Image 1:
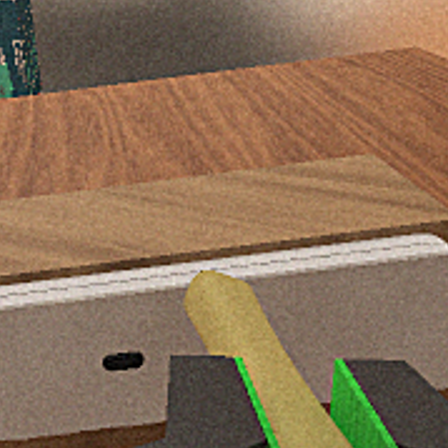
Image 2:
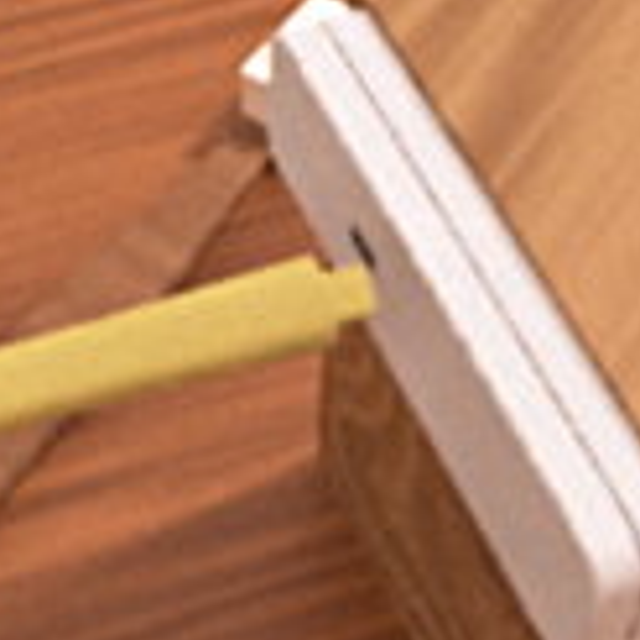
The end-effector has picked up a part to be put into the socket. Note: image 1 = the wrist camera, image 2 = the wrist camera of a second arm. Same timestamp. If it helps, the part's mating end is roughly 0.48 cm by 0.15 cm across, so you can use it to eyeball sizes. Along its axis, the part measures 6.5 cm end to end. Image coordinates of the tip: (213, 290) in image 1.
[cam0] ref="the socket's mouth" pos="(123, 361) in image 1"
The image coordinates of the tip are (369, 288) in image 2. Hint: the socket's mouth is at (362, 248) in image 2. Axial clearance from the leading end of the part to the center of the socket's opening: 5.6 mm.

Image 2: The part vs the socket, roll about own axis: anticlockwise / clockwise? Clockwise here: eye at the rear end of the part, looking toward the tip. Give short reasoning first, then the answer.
Across its tip, its midline runs from (361, 264) to (377, 313)
Matched to the socket, that would run from (358, 270) to (380, 307)
So it's rolled about 27° clockwise
Answer: clockwise
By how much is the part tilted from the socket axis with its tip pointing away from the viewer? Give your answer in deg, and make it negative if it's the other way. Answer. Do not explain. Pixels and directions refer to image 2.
3
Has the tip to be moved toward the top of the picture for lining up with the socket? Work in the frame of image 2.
yes
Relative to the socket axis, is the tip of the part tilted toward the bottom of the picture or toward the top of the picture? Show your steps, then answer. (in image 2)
Tip at (369, 288)
30 mm back along its center line: (54, 376)
If it were straight, that would be at (55, 388)
The difference has a component of 11.8 px toward the top of the picture
At about 11.64 px/mm, that's 11.8 / 11.64 = 1.0 mm
Its rear end leans asin(1.0 / 30) = 2° that way, so its tip points toward the bottom of the picture
Answer: down
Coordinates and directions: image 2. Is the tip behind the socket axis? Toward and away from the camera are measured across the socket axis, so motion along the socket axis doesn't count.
no
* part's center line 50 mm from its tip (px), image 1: (288, 431)
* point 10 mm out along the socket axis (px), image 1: (128, 389)
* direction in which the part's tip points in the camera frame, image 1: [0.02, -0.16, 0.99]
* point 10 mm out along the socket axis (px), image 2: (269, 277)
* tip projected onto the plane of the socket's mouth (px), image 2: (425, 271)
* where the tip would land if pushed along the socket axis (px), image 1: (207, 277)
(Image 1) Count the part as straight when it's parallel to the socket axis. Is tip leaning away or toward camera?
away
